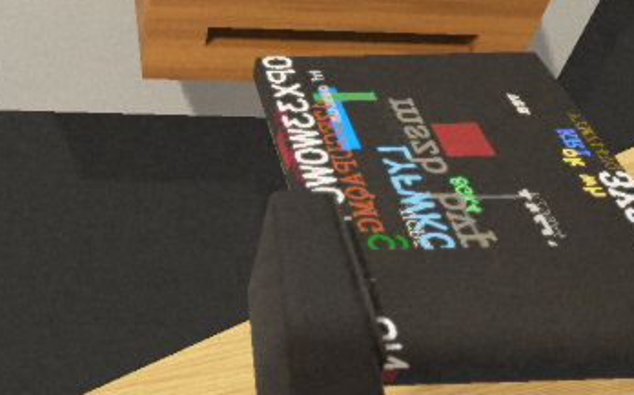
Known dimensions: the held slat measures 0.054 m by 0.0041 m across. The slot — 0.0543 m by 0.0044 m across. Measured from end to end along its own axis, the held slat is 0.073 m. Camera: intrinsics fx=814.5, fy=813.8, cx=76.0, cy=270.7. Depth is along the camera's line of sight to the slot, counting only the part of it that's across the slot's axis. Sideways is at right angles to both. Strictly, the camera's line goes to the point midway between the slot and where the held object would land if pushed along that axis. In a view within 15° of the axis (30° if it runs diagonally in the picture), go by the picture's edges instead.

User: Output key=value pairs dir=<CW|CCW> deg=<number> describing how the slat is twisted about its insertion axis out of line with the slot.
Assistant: dir=CCW deg=2
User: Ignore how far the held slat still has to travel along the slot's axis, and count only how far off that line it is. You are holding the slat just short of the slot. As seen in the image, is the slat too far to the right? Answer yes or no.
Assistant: Yes
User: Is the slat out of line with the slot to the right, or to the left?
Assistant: right
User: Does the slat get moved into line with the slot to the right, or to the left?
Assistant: left
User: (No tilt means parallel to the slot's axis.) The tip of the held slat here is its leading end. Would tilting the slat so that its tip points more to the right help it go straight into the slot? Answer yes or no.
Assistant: yes
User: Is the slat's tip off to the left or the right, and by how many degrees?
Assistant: The left, 2°
